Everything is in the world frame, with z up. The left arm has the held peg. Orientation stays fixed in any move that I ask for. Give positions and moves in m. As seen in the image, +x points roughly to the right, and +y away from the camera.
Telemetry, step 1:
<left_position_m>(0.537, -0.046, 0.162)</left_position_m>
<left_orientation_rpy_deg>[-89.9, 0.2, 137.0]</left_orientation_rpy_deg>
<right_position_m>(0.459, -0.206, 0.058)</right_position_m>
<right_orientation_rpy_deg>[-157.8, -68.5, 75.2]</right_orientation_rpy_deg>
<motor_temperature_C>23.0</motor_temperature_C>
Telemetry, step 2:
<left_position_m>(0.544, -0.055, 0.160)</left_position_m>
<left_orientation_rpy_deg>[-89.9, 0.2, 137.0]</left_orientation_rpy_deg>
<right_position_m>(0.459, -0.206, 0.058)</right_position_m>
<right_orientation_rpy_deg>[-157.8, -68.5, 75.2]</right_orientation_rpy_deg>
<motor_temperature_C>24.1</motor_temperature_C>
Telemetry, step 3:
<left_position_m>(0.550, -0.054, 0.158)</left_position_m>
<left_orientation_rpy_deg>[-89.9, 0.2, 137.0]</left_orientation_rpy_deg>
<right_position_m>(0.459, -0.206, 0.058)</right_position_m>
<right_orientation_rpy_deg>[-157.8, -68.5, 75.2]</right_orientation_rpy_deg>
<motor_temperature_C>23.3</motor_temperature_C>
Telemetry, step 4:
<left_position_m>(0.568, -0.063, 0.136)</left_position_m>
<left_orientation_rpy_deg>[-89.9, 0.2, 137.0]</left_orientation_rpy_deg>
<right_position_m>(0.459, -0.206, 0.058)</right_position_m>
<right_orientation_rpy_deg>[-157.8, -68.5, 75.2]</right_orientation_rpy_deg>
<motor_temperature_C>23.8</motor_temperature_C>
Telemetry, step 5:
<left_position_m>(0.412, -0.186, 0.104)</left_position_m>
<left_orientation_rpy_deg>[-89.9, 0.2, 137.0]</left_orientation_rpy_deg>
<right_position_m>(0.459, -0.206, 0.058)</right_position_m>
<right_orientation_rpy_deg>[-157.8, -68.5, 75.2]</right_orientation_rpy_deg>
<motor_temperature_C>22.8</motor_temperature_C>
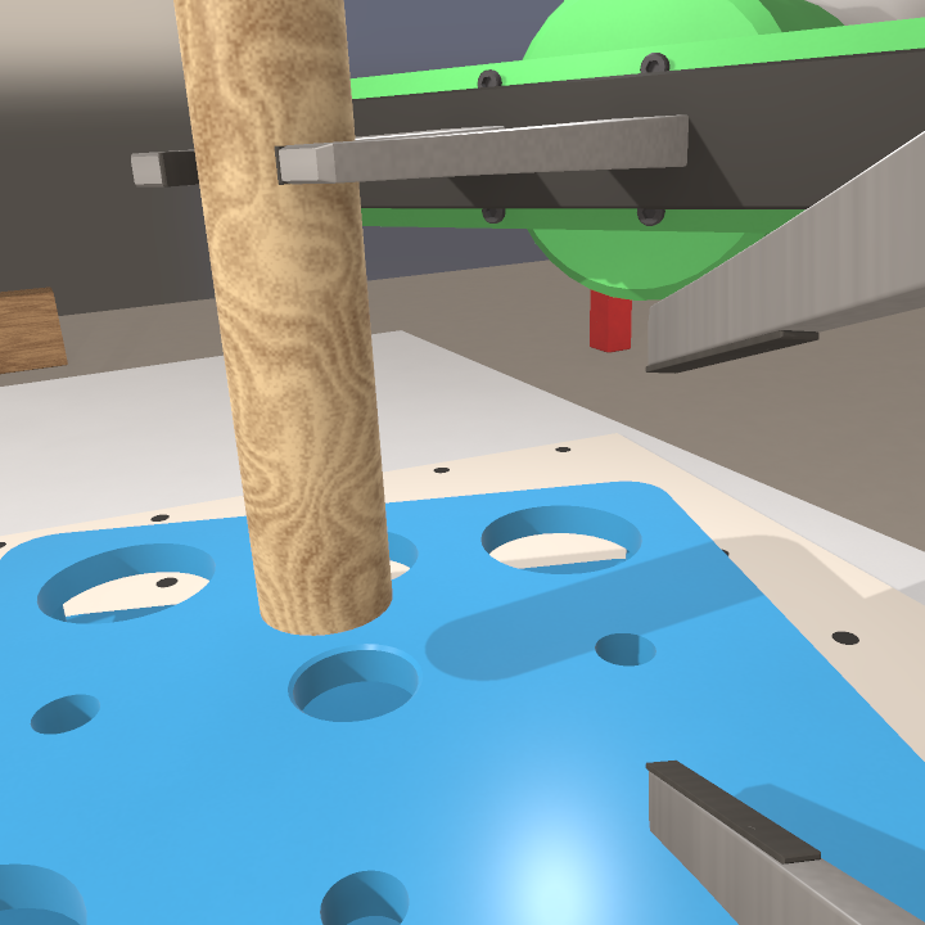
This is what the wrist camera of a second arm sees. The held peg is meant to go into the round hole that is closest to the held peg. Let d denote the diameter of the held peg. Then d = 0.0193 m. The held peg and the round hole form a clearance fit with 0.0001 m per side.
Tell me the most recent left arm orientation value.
[-89.9, 0.2, 137.0]

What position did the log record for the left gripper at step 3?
(0.550, -0.054, 0.158)

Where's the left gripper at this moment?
(0.412, -0.186, 0.104)

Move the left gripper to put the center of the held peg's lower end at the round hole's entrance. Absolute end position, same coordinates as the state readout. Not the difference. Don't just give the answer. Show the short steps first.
Now at (0.412, -0.186, 0.104)
Move by (0.003, 0.003, -0.016)
x: 0.412 + 0.003 = 0.415
y: -0.186 + 0.003 = -0.183
z: 0.104 - 0.016 = 0.088
Answer: (0.415, -0.183, 0.088)

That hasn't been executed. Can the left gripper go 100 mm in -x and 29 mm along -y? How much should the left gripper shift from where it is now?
(-0.100, -0.029, 0.000)
